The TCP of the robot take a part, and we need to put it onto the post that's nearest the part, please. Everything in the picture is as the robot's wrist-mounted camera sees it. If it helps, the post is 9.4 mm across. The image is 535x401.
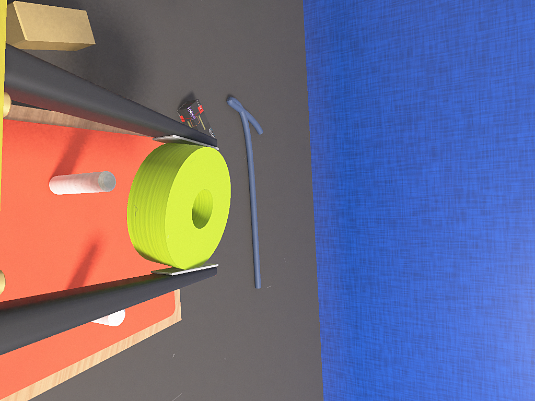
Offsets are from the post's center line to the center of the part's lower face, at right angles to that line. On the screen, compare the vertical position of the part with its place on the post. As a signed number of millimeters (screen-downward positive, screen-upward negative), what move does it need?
-10.5 mm

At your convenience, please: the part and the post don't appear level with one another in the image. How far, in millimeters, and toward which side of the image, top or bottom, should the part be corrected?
Toward the top, 10.5 mm

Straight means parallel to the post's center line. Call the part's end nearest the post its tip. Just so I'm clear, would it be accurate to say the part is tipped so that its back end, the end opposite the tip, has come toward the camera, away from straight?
No

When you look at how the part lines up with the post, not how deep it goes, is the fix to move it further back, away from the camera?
Yes

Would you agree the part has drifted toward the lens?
Yes

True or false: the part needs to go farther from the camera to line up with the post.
True

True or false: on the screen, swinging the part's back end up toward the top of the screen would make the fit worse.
False

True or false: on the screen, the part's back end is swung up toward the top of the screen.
False
